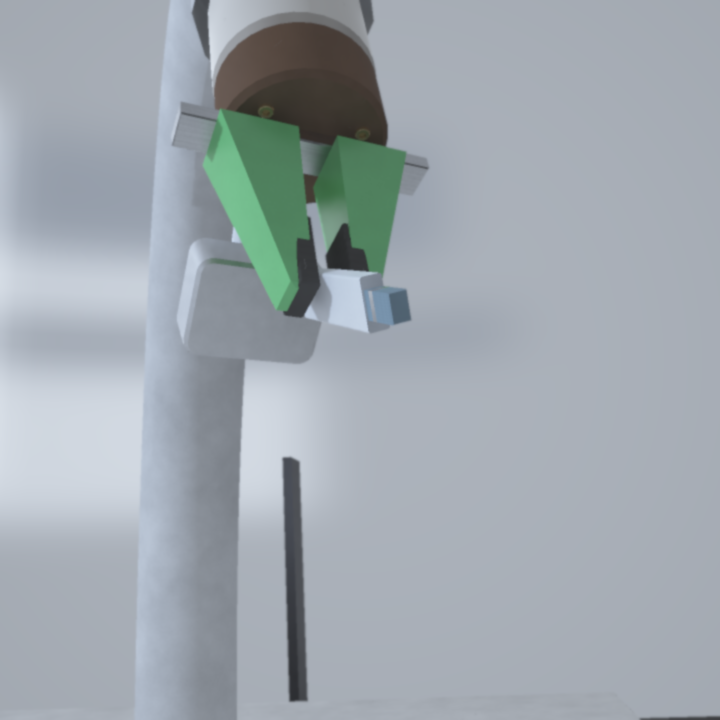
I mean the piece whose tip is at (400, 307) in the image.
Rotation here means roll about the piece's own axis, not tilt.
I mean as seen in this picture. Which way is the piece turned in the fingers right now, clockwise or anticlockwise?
anticlockwise

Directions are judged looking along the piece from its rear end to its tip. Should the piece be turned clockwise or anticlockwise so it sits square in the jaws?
anticlockwise

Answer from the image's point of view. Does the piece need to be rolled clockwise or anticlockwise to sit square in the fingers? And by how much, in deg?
clockwise, 20°
